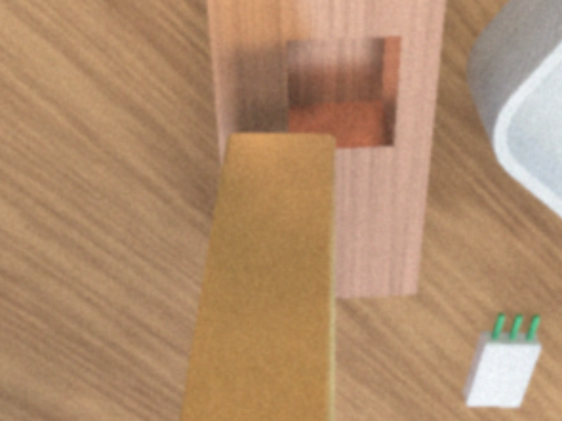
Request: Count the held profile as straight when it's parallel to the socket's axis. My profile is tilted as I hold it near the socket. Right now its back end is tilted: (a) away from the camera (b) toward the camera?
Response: b
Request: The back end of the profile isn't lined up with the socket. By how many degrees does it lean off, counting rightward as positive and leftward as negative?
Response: -5°
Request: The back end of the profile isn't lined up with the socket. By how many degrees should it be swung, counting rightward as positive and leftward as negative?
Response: +5°
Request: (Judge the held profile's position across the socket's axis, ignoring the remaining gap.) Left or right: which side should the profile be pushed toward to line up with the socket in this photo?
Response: right
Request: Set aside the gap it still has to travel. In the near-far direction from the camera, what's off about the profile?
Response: It's too far from the camera.
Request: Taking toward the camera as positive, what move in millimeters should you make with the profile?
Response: 5.3 mm
